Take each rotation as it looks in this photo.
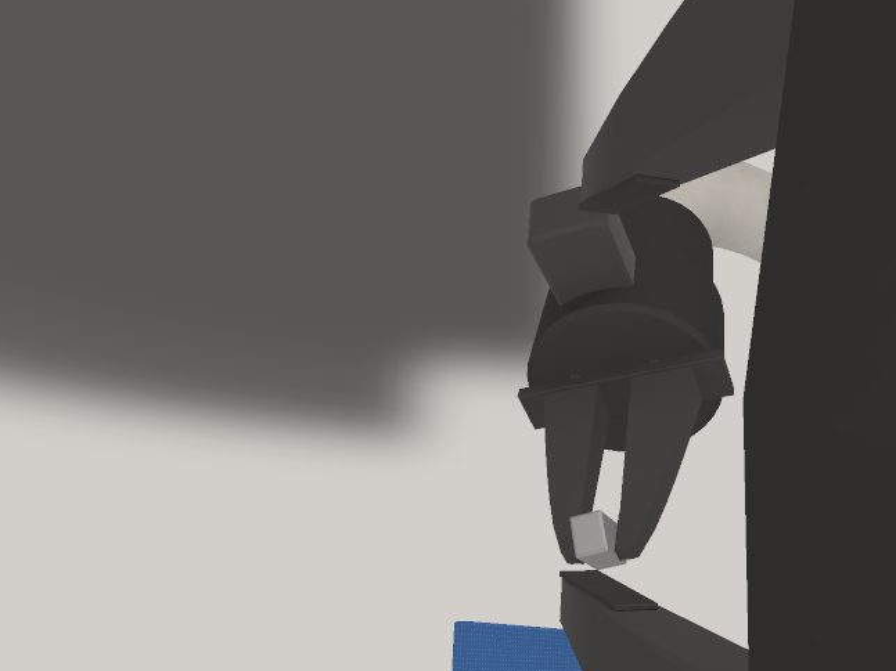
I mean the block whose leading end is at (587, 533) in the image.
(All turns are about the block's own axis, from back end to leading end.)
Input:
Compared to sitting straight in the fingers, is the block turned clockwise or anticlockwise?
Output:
Anticlockwise
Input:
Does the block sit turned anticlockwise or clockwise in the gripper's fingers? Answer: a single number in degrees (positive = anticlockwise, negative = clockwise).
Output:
8
